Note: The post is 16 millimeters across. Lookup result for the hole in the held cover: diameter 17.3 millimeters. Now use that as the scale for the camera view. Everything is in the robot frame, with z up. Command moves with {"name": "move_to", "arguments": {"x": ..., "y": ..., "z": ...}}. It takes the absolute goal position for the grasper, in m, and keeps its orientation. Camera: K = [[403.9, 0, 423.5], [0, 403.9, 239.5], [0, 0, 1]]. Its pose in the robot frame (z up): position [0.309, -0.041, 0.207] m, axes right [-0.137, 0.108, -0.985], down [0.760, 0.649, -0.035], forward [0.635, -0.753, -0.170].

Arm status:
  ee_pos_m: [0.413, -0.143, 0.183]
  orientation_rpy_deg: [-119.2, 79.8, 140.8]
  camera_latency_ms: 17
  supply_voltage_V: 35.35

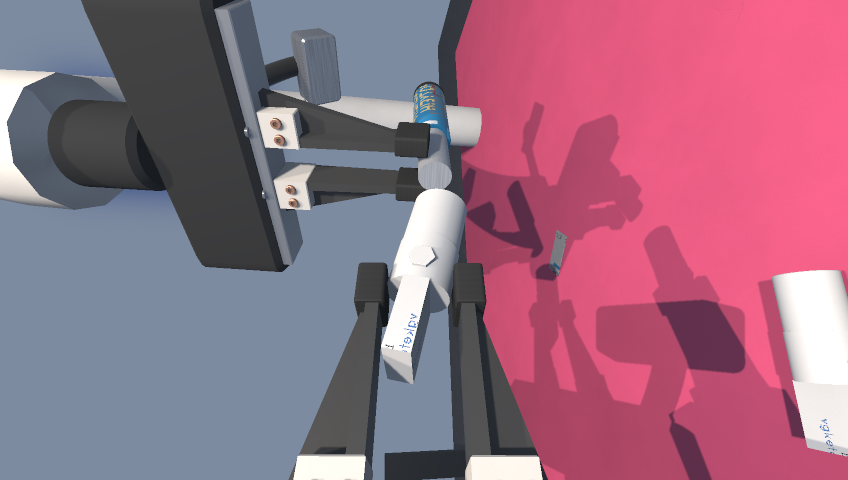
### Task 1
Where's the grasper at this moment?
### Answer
[0.413, -0.143, 0.183]
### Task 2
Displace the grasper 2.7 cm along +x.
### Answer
{"name": "move_to", "arguments": {"x": 0.440, "y": -0.143, "z": 0.183}}
